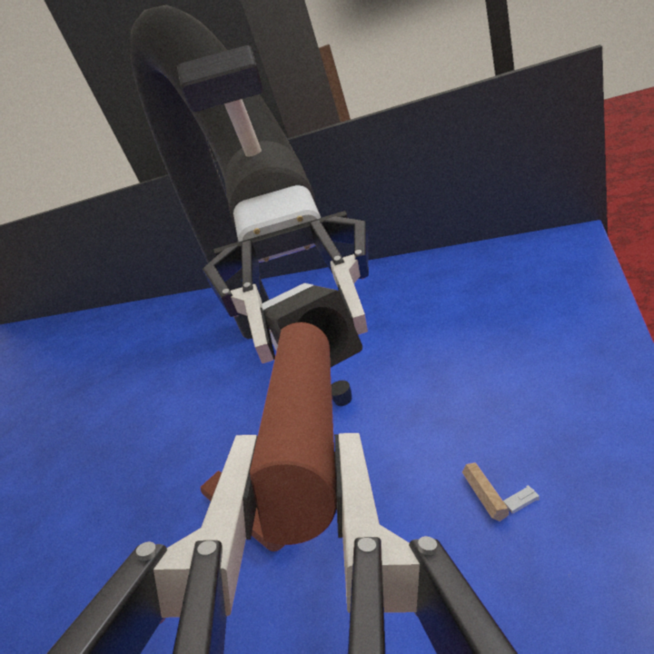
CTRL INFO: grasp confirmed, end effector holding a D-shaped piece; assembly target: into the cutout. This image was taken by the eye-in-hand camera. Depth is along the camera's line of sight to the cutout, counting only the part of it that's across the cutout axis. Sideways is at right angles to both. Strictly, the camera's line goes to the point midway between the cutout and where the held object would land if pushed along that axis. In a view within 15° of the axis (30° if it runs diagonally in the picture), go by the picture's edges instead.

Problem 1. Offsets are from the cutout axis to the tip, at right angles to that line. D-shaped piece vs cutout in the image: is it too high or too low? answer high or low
low
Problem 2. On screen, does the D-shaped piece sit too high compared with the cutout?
No
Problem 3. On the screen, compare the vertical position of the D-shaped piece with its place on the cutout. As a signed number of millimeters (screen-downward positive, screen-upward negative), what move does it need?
-13.2 mm
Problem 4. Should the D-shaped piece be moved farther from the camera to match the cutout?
Yes
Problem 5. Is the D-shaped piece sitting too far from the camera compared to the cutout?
No
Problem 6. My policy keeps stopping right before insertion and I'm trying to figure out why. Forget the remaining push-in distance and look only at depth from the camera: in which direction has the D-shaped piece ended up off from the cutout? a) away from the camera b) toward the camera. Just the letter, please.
b
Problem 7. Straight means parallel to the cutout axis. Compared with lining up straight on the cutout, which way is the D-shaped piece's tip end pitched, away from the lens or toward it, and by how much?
Away from the lens, 8°
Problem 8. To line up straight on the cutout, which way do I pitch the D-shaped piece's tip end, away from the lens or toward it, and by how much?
Toward the lens, 8°
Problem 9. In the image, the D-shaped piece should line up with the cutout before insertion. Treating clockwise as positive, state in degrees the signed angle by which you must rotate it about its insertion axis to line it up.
-15°
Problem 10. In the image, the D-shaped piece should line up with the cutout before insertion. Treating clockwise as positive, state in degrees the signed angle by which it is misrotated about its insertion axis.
+15°
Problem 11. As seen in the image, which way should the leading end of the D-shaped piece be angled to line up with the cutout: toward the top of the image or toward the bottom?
bottom
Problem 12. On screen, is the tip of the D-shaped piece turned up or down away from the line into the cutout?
up
